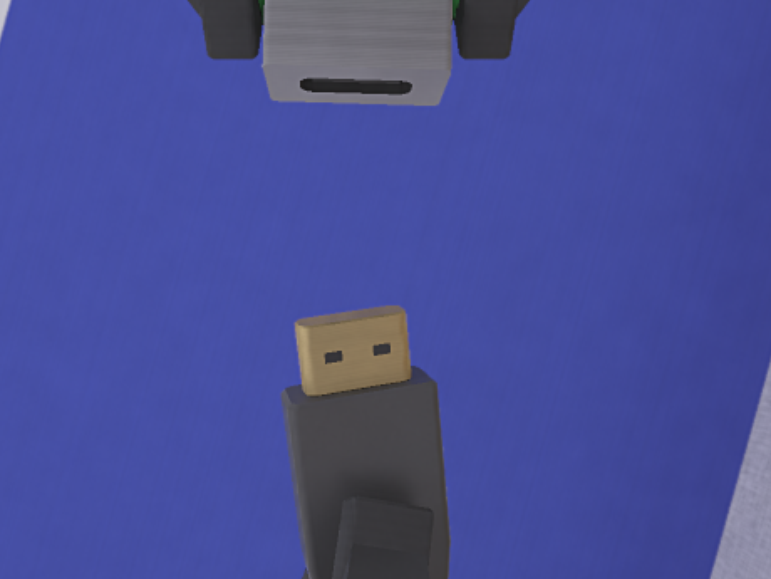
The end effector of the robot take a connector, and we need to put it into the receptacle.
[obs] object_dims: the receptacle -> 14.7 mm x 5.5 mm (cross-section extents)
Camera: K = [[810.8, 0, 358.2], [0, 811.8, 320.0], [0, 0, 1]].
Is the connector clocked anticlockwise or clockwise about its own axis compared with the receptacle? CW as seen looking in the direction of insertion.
Clockwise
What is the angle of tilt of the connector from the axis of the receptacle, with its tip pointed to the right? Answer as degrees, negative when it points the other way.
-7
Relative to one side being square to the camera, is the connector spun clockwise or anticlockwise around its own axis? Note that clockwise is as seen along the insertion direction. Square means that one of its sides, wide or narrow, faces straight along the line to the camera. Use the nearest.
Clockwise
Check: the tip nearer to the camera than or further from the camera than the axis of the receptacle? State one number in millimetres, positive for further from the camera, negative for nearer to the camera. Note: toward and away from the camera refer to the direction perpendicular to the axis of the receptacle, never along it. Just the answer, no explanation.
0.0
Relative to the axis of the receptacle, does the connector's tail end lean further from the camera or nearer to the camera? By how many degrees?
16° further
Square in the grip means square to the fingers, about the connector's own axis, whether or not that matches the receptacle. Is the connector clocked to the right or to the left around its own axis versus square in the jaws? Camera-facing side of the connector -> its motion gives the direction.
Left
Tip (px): (349, 315)
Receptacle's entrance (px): (355, 86)
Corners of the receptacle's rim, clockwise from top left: (299, 77), (413, 81), (409, 95), (300, 91)
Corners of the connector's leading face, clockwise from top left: (292, 319), (397, 303), (408, 311), (298, 328)
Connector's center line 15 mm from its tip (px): (361, 424)
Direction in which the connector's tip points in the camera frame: [-0.10, -0.97, -0.23]
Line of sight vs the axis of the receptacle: 71°
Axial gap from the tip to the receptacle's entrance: 30.0 mm
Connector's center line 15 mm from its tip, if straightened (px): (347, 432)
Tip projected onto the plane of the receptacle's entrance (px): (355, 86)
